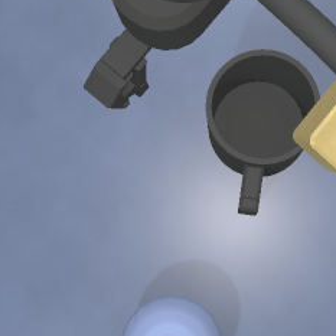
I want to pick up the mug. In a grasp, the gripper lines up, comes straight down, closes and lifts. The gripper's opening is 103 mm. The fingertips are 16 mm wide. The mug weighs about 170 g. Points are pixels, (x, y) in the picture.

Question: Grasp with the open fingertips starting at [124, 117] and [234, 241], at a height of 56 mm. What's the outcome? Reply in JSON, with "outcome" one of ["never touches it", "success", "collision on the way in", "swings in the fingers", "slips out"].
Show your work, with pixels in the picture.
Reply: Way in: clear.
Between the pads: nothing. They close 6 mm to the side of it.
Answer: {"outcome": "never touches it"}
